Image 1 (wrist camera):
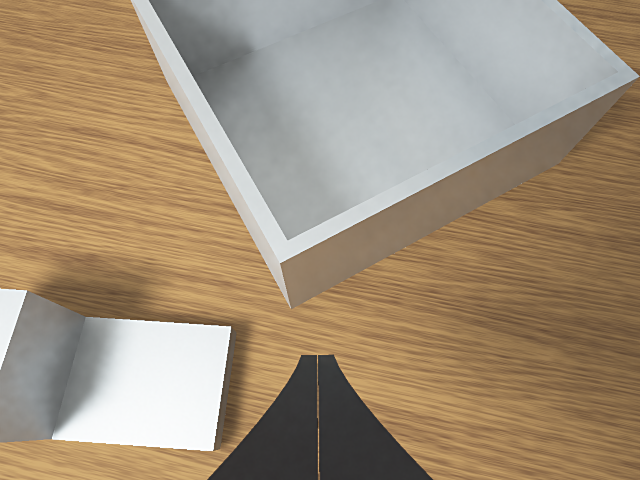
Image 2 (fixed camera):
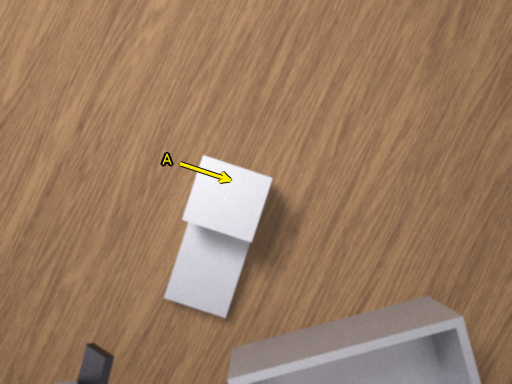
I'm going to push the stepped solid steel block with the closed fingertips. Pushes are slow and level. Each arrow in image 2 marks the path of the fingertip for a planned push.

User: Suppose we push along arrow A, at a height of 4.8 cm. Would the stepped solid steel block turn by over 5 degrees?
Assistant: Yes

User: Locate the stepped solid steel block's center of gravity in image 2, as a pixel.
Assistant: (223, 217)
